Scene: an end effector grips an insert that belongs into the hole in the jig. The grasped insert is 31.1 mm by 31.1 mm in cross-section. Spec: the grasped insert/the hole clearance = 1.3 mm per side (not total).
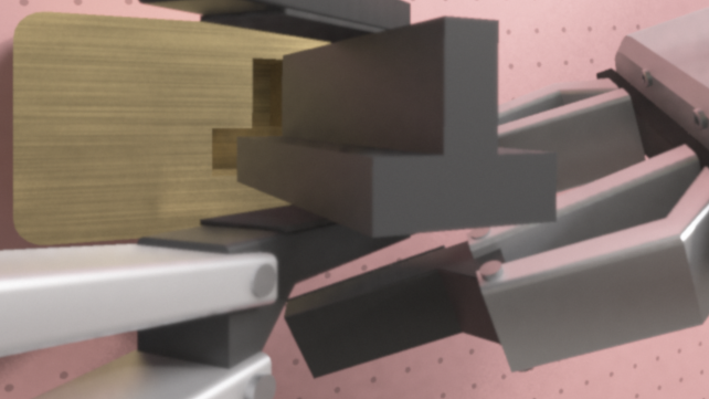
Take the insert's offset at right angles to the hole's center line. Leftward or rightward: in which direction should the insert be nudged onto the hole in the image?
Rightward

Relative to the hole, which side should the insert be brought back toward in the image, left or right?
Right
